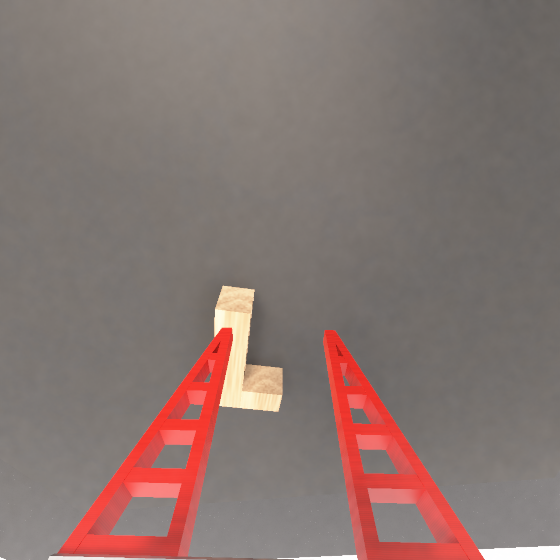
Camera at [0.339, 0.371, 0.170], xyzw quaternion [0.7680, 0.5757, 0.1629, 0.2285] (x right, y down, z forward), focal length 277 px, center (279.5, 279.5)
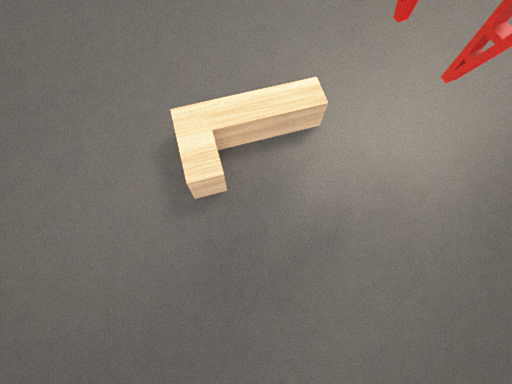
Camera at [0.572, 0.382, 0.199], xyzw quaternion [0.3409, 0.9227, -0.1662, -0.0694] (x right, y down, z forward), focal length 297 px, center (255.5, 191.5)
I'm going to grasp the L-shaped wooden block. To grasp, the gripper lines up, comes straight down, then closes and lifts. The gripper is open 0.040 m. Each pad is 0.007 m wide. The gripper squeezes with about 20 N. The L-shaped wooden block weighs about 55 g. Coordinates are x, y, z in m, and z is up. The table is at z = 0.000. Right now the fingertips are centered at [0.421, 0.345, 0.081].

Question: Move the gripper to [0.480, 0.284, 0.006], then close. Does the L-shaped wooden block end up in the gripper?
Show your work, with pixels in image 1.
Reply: Open fingertips: [204, 336] and [253, 337]
Their height above the table: 0.006 m
Way in: clear.
The fingers overlap it by 0.022 m from their tips.
Width at the pads: 0.024 m
Once gripped, the pads press on it head-on.
Weight: about 55 g
Center of mass: [239, 360], 0.020 m horizontally from the middle of where it's gripped
The pads can hold that.
Answer: Yes.

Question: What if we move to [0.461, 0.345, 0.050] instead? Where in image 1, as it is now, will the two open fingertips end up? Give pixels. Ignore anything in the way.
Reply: [265, 345] and [331, 347]

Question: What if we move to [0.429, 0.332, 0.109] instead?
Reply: [196, 409] and [302, 412]
